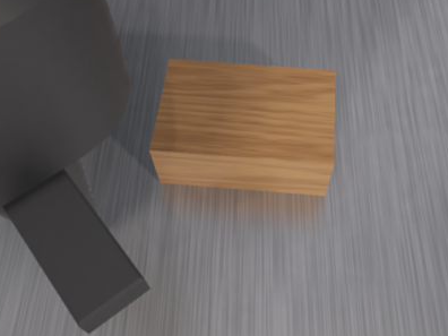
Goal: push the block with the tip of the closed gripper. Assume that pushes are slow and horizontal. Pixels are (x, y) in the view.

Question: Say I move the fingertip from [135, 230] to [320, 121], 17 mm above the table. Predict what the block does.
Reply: It slides, and turns counterclockwise by about 30° (seen from above).
